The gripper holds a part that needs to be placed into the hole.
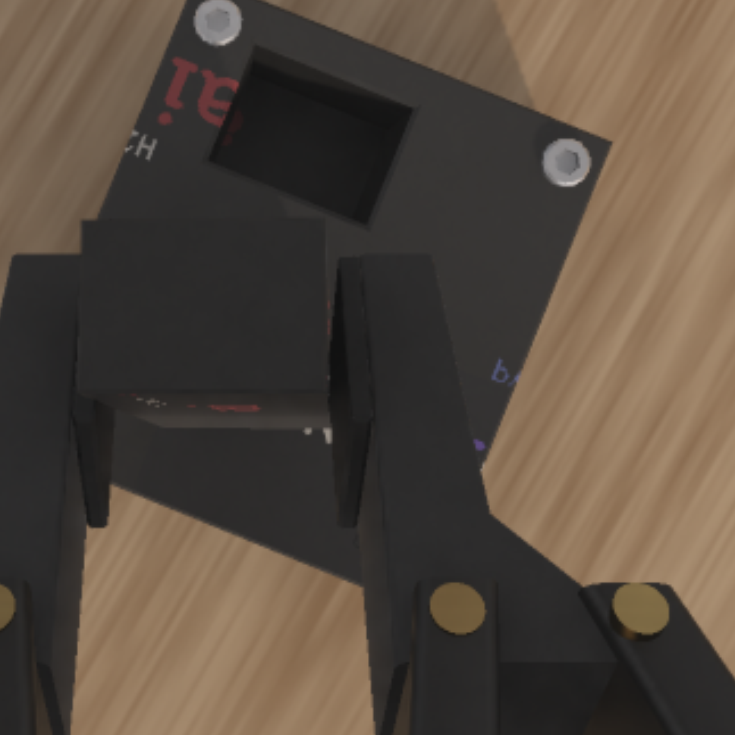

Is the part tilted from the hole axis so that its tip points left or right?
right
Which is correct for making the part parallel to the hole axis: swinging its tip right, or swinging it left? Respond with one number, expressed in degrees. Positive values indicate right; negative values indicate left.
-5
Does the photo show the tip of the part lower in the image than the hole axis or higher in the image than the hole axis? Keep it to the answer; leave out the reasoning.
lower
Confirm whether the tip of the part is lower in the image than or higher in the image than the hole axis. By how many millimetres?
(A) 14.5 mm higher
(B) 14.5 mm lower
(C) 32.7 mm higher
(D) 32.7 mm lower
D
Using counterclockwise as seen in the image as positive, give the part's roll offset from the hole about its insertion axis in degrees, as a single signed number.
22
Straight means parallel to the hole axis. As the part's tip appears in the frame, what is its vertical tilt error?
Tip tilted down
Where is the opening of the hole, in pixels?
(311, 134)
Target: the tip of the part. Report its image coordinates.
(248, 369)
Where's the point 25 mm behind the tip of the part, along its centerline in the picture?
(234, 349)
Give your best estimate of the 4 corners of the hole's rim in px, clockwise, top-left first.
(255, 43), (414, 107), (367, 225), (207, 160)
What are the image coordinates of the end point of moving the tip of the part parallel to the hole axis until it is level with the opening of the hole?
(247, 364)
